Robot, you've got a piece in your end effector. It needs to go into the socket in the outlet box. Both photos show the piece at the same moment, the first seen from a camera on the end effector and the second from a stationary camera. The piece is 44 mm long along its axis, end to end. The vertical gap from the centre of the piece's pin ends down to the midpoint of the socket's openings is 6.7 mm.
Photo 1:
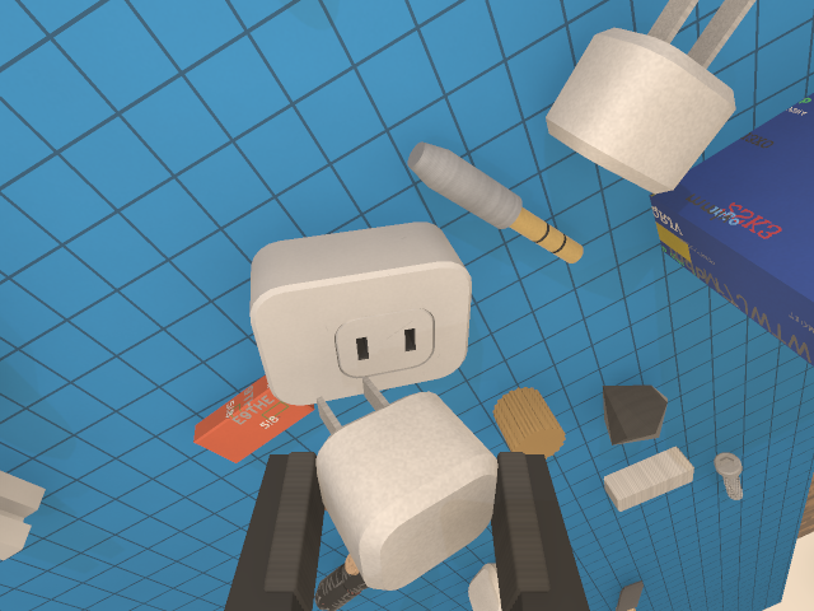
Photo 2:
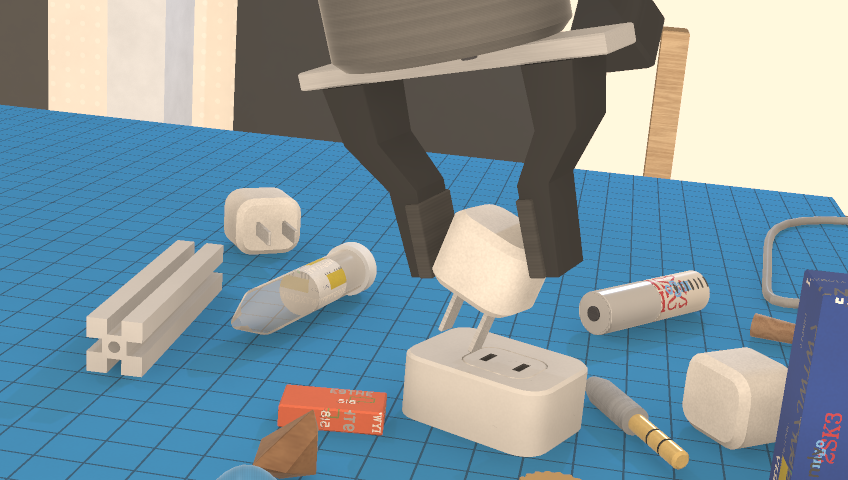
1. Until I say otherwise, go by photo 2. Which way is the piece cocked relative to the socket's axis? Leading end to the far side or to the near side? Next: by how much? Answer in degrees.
Far side, 7 degrees
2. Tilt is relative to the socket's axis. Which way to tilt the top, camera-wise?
Away from the camera.
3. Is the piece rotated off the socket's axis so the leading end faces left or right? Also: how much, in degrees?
Left, 17 degrees
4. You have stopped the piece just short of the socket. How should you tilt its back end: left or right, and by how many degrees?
Left, 17°
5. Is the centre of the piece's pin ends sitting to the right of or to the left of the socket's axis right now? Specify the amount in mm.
Left, 16 mm
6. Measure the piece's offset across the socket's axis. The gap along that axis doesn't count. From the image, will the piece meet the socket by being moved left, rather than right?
No
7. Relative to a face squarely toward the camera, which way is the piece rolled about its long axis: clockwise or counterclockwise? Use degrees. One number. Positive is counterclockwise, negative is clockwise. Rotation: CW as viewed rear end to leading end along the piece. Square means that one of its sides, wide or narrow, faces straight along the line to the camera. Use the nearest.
-24
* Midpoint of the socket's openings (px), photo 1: [386, 344]
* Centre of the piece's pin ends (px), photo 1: [343, 395]
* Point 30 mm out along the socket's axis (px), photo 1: [415, 436]
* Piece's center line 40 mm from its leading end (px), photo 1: [431, 518]
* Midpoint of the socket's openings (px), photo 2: [504, 362]
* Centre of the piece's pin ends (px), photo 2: [459, 339]
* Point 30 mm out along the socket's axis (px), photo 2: [513, 276]
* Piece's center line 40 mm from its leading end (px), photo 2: [504, 236]
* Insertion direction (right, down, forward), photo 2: [-0.08, 0.96, 0.27]
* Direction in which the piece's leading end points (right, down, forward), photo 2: [-0.35, 0.85, 0.39]
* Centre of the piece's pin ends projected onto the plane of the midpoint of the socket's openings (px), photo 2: [457, 358]
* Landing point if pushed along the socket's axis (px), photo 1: [339, 376]
